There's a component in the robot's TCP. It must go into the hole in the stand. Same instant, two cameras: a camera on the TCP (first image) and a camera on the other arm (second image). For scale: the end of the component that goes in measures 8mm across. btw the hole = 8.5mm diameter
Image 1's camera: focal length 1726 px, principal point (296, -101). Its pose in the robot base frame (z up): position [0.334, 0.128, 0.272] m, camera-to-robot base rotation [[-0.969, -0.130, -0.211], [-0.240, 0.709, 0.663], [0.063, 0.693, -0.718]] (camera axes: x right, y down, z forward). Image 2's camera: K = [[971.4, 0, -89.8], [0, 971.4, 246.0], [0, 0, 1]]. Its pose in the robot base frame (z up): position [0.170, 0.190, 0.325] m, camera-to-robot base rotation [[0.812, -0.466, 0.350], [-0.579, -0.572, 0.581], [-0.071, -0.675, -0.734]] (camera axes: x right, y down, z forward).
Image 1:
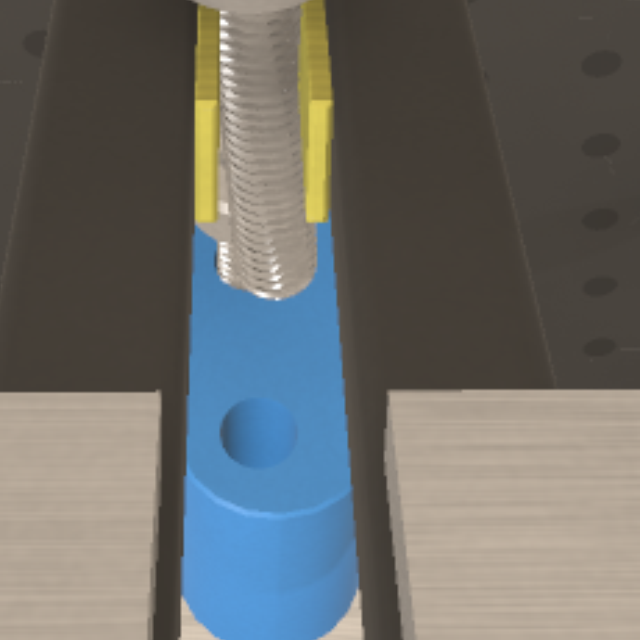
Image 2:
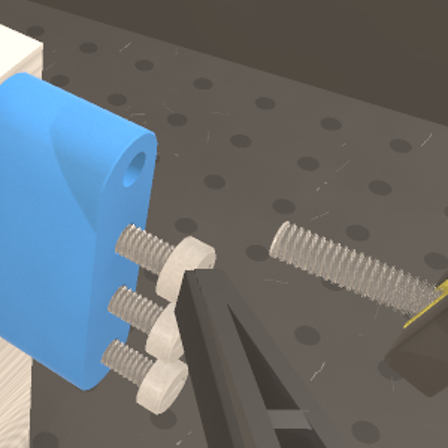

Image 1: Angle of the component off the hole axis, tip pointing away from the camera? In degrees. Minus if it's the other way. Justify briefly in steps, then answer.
Tip at (275, 265)
30 mm back along its center line: (262, 61)
If it were straight, that would be at (284, 56)
The difference has a component of 5.3 px nearer to the camera
At about 9.24 px/mm, that's 5.3 / 9.24 = 0.6 mm
Its tail end leans asin(0.6 / 30) = 1° that way, so its tip points further from the camera
=> 1
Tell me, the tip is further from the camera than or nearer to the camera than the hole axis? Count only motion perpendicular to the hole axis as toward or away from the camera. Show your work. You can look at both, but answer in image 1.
Image 1: tip at (275, 265), hole at (258, 432)
Image 2: tip at (277, 238), hole at (134, 169)
Let g be the gap along the axis, d the offset away from image 1's camera, and s the offset to the right in image 1
s ≈ 1.1 mm
In image 1 it looks 15.1 mm out along the axis: 0.48 g + 0.87 d - 0.01 s = 15.1
In image 2 it looks 31.1 mm out along the axis: 0.94 g + 0.23 d - 0.26 s = 31.1
Solving: g = 33.7 mm, d = -1.2 mm
=> nearer
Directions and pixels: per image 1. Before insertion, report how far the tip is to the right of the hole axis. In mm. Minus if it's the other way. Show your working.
Tip at (275, 265), hole at (258, 432)
Gap along the axis ≈ 34.0 mm
Pushed straight in, it lands at (268, 446)
Its miss has a component of 10.3 px to the right
Scale that way ≈ 9.24 px/mm
Offset = 10.3 / 9.24 = 1.1 mm
=> 1.1
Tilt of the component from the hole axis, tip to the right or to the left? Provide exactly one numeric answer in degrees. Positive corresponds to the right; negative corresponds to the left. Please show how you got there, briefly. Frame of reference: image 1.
Tip at (275, 265)
30 mm back along its center line: (262, 61)
If it were straight, that would be at (284, 56)
The difference has a component of 21.6 px to the left
At about 12.17 px/mm, that's 21.6 / 12.17 = 1.8 mm
Its tail end leans asin(1.8 / 30) = 3° that way, so its tip points to the right
=> 3
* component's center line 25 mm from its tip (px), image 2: (405, 293)
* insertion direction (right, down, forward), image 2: [-0.74, -0.46, 0.50]
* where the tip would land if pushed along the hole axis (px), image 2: (132, 166)
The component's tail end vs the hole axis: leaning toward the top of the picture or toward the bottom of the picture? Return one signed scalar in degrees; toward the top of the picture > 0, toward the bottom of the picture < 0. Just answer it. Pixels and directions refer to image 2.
3
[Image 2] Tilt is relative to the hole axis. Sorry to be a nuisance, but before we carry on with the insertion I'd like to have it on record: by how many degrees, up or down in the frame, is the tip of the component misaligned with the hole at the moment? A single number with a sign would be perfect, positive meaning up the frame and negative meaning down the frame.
-3°
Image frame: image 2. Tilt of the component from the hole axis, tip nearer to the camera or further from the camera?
nearer
